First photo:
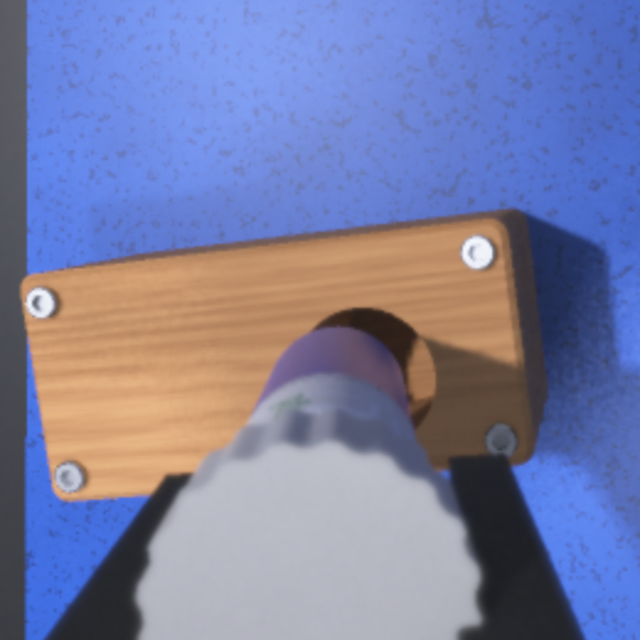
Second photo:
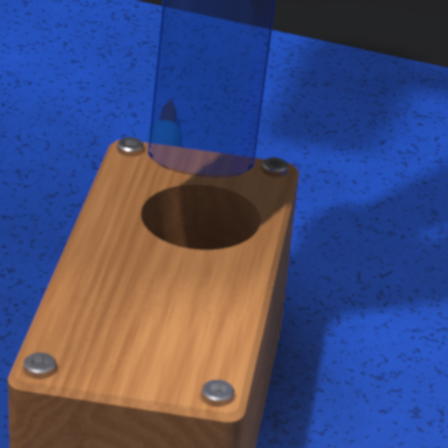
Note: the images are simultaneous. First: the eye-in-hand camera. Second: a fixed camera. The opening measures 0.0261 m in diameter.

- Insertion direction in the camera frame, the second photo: [-0.07, 0.79, 0.61]
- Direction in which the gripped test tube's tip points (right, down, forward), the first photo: [-0.09, -0.08, 0.99]

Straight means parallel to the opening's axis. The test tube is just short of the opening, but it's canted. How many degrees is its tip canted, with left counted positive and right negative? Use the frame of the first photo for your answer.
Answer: +14.0°
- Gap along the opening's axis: 14.1 mm

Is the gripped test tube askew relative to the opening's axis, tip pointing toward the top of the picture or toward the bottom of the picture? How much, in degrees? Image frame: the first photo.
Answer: Down, 1.0°

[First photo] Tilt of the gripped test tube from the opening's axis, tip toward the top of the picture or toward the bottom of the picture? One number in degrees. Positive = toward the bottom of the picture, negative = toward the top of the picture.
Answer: +1.0
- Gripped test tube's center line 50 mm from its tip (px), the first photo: (326, 483)
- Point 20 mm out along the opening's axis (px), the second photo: (206, 135)

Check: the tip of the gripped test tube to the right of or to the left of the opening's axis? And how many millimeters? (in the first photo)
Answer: Left, 1.3 mm
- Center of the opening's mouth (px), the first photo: (364, 378)
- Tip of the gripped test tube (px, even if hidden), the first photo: (337, 392)
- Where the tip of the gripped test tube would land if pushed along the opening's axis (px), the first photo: (357, 375)
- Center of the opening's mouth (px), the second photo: (200, 216)
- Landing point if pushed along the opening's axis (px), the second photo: (196, 218)
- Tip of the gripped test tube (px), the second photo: (200, 162)
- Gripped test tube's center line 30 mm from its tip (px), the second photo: (217, 20)
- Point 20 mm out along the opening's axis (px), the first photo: (335, 405)

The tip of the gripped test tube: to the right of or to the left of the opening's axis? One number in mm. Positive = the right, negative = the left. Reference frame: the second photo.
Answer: -0.9

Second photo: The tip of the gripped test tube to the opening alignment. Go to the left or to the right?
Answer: Right
